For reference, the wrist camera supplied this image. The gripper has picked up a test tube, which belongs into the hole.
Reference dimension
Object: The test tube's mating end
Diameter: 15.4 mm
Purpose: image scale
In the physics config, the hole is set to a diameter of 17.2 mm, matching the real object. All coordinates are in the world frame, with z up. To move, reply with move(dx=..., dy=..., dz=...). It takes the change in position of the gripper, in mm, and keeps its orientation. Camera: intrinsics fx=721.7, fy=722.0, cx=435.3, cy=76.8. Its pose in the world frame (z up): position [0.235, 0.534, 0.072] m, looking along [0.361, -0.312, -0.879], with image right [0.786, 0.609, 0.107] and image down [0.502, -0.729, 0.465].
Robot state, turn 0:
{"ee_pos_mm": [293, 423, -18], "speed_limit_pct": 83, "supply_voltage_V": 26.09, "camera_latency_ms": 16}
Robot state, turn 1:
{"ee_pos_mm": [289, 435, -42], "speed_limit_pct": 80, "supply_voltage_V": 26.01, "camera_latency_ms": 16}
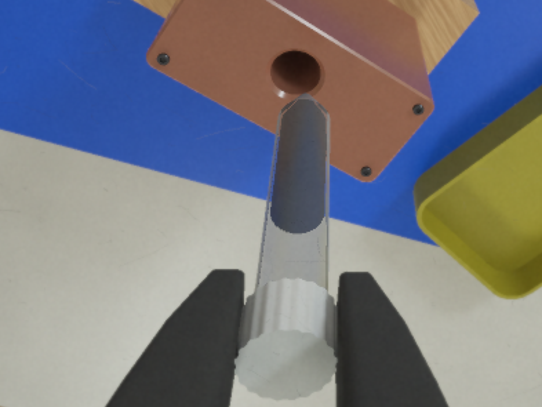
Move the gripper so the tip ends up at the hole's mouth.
move(dx=-2, dy=-5, dz=-22)
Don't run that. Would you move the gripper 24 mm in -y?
move(dx=0, dy=-24, dz=0)
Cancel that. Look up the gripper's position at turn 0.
[293, 423, -18]
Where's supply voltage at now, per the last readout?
26.01 V
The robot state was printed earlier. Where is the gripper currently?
[289, 435, -42]
